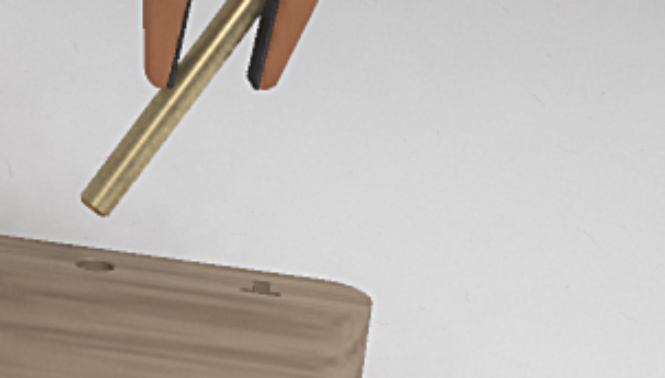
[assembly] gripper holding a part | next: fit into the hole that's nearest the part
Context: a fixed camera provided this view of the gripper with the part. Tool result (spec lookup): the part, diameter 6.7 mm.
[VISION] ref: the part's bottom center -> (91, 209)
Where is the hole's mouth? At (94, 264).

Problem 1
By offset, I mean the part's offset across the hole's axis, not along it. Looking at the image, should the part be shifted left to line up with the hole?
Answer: No

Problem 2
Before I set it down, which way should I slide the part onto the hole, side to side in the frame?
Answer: Right

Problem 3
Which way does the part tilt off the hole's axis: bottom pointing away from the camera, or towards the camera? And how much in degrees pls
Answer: towards, 14°

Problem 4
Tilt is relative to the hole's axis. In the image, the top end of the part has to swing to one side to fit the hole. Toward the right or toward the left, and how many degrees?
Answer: Toward the left, 31°

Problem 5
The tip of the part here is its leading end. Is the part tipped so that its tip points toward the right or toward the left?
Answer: Its tip points toward the left.

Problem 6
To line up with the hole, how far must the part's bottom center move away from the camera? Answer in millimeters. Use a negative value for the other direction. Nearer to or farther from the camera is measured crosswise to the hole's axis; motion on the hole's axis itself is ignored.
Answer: -2

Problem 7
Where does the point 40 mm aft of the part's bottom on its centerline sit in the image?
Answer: (221, 36)

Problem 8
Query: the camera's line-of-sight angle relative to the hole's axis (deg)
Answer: 72°

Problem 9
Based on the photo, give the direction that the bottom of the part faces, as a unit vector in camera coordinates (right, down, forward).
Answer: [-0.60, 0.80, 0.07]

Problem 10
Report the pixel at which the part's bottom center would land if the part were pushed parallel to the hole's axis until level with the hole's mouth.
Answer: (86, 260)

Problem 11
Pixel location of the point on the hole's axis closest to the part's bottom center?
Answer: (100, 213)
